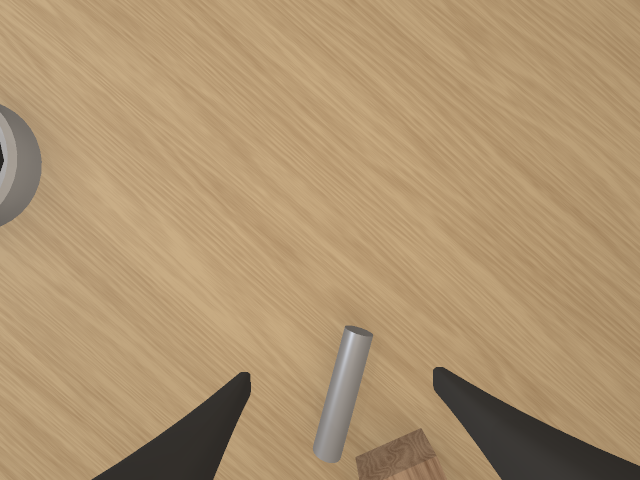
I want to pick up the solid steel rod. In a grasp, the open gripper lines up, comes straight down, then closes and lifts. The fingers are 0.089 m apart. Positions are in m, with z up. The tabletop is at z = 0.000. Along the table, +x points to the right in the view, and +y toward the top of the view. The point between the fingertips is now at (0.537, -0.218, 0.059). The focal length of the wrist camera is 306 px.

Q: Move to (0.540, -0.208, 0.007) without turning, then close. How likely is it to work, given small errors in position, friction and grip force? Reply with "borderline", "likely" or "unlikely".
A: borderline

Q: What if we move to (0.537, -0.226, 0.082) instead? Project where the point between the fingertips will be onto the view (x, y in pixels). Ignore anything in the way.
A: (346, 425)

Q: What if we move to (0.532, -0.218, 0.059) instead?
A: (331, 380)

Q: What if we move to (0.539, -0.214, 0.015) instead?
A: (340, 342)

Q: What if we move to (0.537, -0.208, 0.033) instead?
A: (338, 343)
